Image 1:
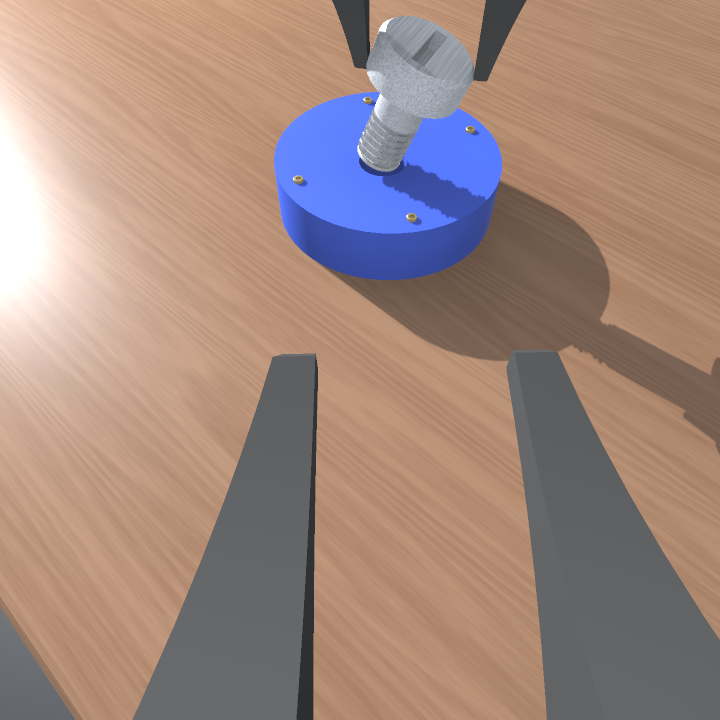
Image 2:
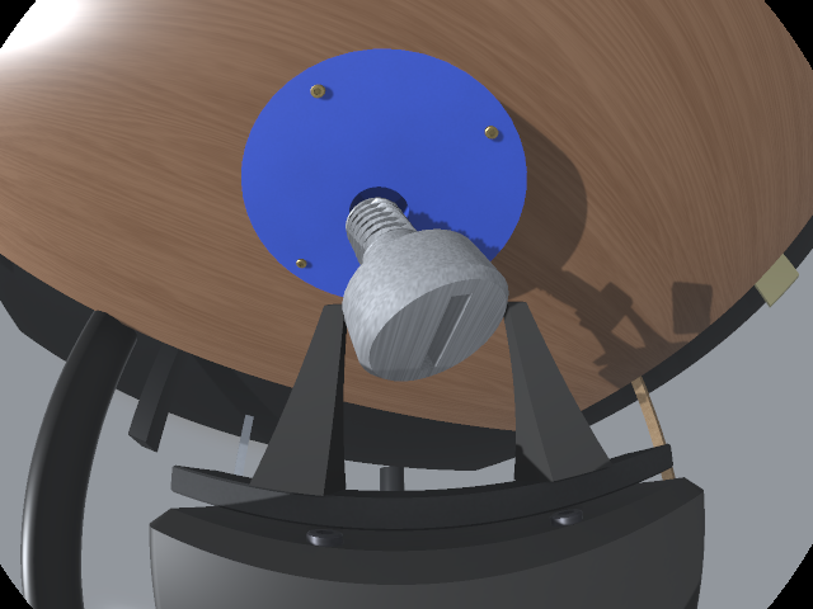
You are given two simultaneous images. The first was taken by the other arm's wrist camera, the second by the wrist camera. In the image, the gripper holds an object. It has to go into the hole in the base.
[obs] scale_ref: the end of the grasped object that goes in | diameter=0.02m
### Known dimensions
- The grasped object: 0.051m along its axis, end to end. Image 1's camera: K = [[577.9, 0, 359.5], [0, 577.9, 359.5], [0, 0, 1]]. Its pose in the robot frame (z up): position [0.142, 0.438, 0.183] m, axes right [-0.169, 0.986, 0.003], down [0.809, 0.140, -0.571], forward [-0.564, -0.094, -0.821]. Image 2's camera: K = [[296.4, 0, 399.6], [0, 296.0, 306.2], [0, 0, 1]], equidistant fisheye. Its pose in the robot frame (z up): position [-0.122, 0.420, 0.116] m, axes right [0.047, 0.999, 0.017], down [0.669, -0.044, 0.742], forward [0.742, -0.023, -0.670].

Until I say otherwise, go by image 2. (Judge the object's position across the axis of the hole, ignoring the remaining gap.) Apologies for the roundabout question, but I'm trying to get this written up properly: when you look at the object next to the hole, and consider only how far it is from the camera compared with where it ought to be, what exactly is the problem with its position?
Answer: It's too far from the camera
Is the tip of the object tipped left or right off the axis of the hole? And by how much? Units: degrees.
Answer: 20° left
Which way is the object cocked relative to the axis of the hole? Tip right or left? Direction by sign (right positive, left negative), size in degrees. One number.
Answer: -20
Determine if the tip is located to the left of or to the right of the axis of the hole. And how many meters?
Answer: 0.0018 m left
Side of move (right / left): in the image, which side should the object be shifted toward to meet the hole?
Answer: Right
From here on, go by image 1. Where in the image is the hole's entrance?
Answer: (382, 161)
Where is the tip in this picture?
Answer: (378, 155)
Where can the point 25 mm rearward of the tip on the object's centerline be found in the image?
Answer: (401, 107)
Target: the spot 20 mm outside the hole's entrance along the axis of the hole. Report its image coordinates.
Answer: (384, 118)
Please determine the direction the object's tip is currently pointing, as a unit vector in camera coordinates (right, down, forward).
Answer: [-0.34, 0.47, 0.81]
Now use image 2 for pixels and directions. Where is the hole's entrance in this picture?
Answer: (379, 213)
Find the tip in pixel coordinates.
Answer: (373, 222)
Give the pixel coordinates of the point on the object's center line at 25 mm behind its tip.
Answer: (400, 266)
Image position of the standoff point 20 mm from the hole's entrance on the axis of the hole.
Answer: (376, 248)
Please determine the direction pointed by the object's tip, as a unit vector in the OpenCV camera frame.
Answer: [-0.36, -0.70, 0.62]
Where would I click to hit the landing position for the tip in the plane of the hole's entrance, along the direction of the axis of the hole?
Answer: (373, 217)
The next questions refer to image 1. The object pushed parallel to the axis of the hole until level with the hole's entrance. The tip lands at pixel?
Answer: (377, 162)
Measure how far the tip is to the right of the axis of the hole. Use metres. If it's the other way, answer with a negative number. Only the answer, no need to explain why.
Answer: -0.0022
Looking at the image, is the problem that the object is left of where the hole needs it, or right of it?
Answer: It's left of it.
